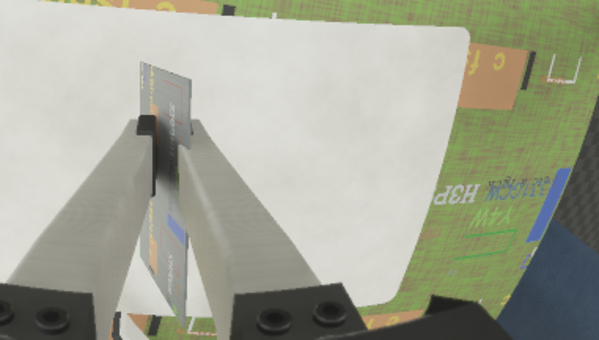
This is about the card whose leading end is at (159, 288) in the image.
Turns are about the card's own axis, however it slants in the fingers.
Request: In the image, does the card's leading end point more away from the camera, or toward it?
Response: Away
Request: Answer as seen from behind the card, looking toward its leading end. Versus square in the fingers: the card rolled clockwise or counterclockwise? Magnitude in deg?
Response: Counterclockwise, 17.6°
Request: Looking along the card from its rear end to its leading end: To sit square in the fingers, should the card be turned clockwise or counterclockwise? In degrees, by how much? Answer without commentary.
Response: Clockwise, 17.6°
